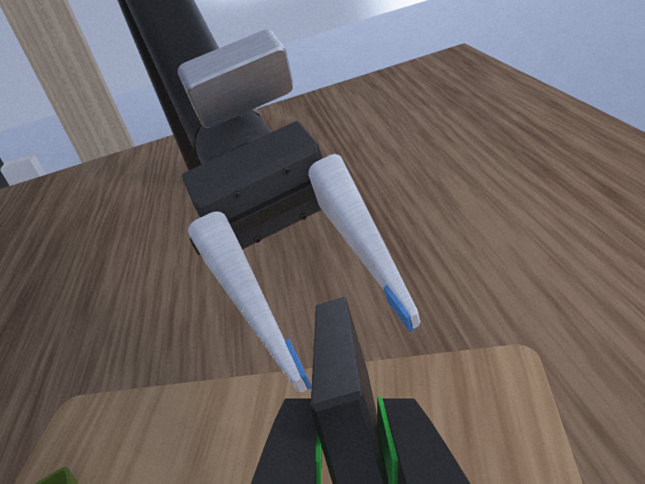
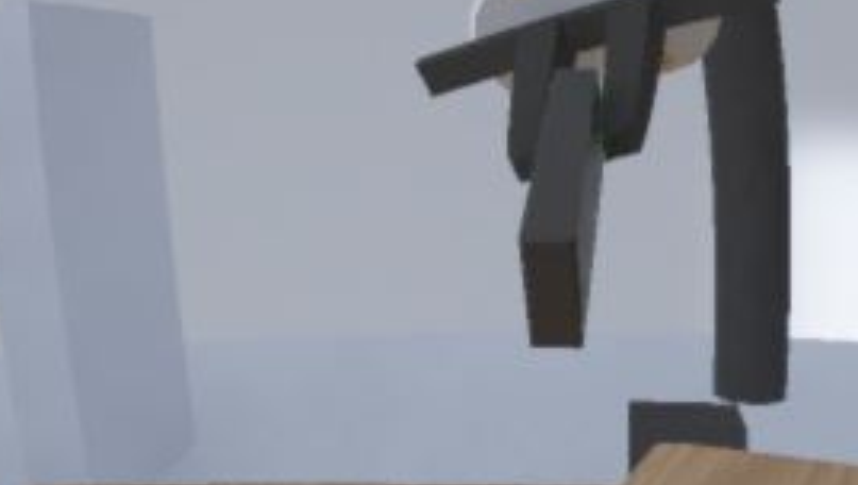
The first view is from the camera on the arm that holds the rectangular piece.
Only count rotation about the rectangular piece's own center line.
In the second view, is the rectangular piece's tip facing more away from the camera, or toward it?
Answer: toward
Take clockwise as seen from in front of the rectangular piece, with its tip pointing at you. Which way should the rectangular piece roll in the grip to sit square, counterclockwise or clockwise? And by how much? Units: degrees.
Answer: 16 deg counterclockwise
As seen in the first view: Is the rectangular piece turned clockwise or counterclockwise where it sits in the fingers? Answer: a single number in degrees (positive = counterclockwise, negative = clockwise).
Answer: 16
